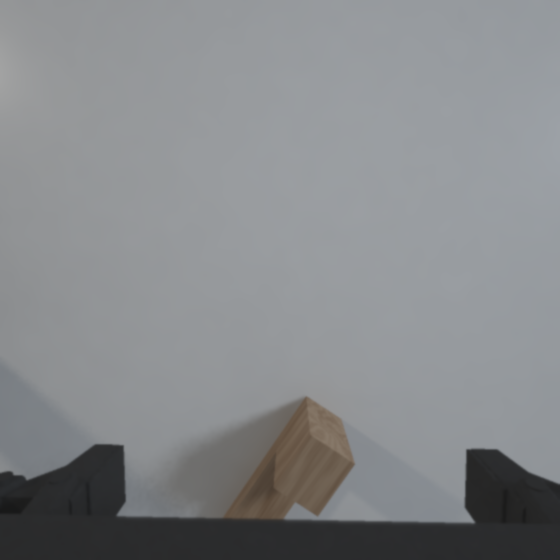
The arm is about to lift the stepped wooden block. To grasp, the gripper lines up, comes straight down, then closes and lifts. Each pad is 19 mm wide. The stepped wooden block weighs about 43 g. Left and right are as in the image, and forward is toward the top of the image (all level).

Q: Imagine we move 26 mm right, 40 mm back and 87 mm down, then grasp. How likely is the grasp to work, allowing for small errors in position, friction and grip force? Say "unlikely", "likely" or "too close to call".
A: likely

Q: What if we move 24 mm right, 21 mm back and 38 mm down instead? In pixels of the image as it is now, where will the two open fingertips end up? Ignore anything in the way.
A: [222, 468] and [476, 472]

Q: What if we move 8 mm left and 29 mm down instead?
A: [139, 429] and [410, 432]

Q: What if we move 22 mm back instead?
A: [127, 536] and [462, 543]

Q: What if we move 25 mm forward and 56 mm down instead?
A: [178, 352] and [408, 352]
